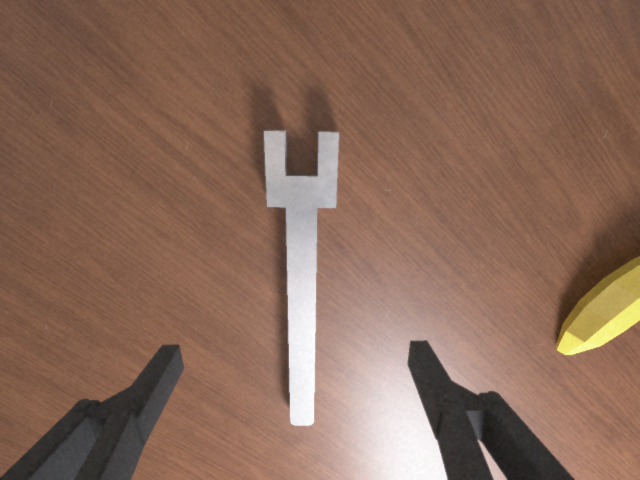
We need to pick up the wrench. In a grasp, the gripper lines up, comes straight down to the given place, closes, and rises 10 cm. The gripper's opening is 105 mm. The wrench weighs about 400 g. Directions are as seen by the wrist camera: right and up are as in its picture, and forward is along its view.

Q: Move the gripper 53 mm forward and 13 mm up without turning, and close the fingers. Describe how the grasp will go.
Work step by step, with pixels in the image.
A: Open fingertips: (217, 305) and (385, 302)
Their height above the table: 22 mm
Way in: clear.
Between the pads: nothing. They close 11 mm short of it.
Answer: The fingers miss it, and close on air.

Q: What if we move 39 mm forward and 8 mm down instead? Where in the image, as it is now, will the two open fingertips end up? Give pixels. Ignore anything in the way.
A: (210, 346) and (390, 343)

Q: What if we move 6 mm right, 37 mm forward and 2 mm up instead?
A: (220, 330) and (401, 327)

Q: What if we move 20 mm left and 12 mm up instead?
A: (138, 330) and (365, 326)

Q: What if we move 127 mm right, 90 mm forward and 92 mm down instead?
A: (406, 437) and (546, 434)
